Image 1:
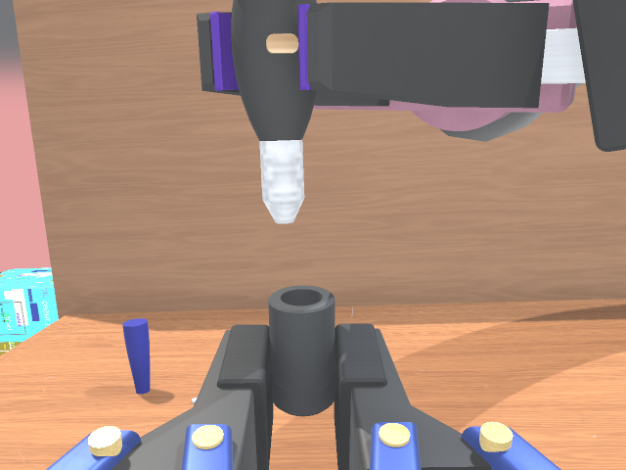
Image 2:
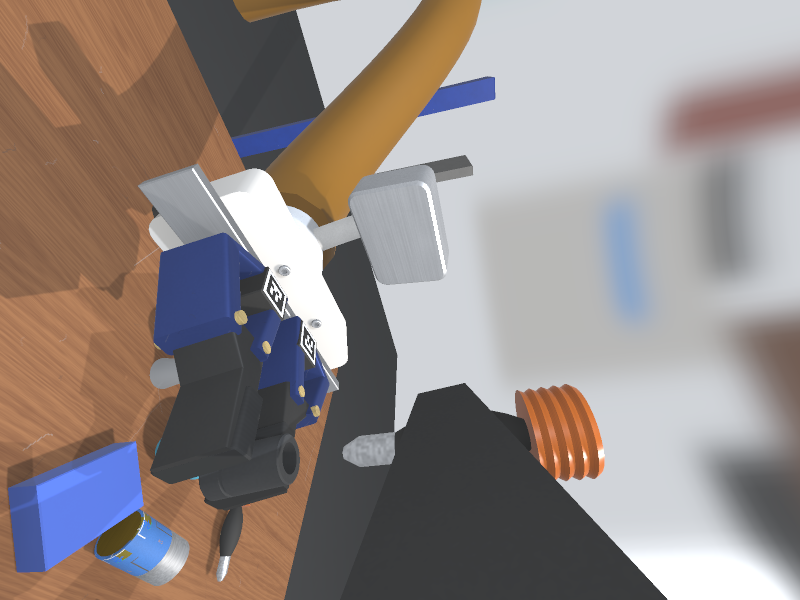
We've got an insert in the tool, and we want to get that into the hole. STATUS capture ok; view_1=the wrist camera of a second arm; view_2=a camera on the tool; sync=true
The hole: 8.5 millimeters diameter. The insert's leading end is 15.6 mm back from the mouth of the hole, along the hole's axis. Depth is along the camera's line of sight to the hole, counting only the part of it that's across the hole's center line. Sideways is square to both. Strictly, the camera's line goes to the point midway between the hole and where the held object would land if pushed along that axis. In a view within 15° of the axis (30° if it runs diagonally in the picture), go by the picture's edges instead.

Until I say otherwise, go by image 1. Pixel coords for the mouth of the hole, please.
(301, 297)
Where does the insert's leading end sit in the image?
(284, 222)
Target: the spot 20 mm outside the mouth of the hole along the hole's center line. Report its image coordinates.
(299, 200)
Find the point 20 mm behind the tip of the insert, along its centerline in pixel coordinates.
(279, 117)
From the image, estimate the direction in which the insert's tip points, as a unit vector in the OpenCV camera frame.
[0.03, 0.98, 0.19]
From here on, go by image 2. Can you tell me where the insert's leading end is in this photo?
(344, 452)
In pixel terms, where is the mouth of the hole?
(289, 458)
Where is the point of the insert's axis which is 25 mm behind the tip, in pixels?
(430, 444)
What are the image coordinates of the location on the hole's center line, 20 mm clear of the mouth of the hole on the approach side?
(355, 443)
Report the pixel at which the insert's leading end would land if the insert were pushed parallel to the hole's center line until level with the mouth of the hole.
(294, 463)
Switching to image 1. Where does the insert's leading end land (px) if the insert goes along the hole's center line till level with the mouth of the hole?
(286, 296)
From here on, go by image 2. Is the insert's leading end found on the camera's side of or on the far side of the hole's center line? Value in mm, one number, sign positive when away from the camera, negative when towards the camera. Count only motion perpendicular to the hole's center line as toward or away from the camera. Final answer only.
2.4
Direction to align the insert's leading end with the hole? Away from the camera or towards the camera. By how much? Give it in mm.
2.4 mm towards
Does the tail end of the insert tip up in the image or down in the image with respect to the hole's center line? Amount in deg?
6° down
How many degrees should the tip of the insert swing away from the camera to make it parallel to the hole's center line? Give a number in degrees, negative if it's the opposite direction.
-2
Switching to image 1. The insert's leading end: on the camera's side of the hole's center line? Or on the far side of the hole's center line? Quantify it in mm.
0.6 mm to the far side
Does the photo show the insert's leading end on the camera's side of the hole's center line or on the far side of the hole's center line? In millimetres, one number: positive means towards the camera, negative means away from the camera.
-0.6
